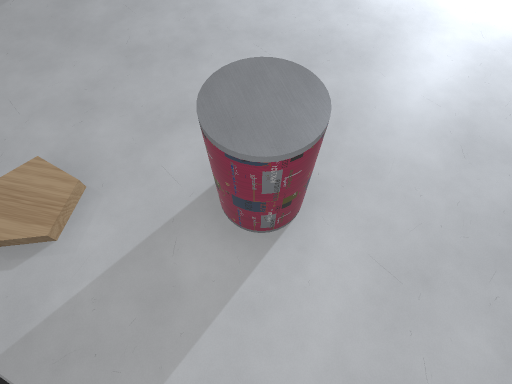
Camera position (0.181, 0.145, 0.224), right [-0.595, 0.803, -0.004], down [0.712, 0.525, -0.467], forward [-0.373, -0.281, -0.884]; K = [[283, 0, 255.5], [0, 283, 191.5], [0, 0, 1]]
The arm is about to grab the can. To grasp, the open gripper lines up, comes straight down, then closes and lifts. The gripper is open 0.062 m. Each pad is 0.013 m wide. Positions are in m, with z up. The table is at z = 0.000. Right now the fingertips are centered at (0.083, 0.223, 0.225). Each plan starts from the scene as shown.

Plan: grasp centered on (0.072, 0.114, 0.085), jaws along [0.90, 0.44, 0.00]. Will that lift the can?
No

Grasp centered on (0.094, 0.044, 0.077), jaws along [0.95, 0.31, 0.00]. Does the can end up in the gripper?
No.

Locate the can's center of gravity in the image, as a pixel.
(262, 158)
